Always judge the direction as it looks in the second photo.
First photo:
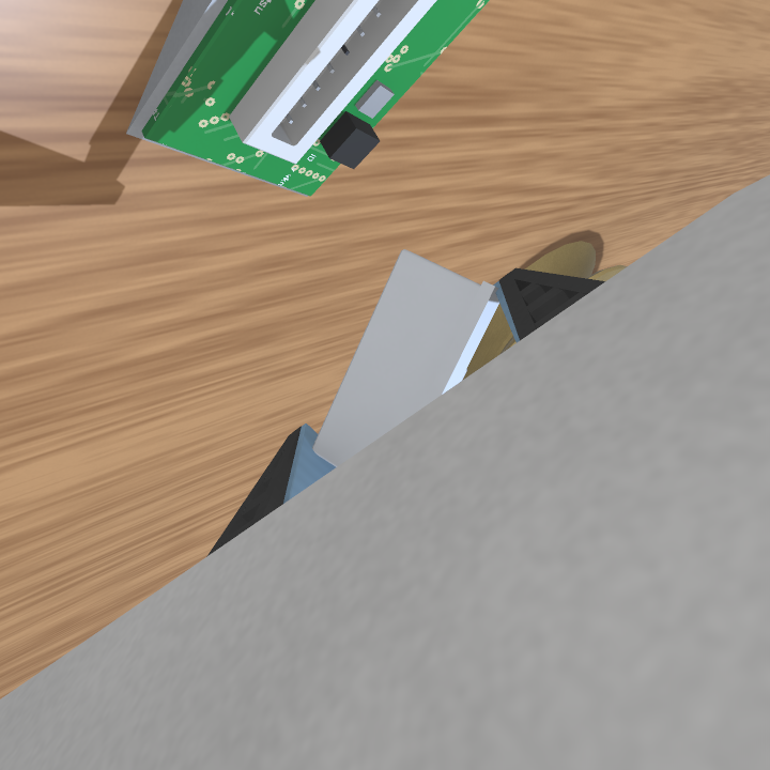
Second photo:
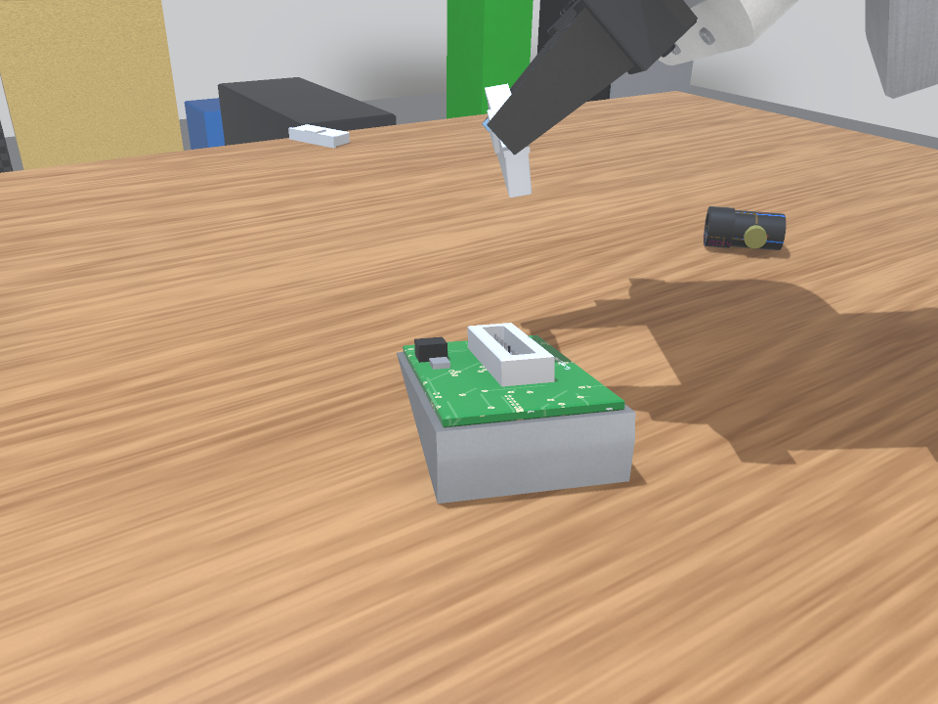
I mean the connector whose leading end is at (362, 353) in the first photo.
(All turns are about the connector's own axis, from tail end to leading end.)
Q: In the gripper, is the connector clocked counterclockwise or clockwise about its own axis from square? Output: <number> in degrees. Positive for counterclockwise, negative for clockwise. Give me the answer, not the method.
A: 2
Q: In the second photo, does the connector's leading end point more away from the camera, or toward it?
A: Away
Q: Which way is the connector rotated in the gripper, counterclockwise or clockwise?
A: Counterclockwise
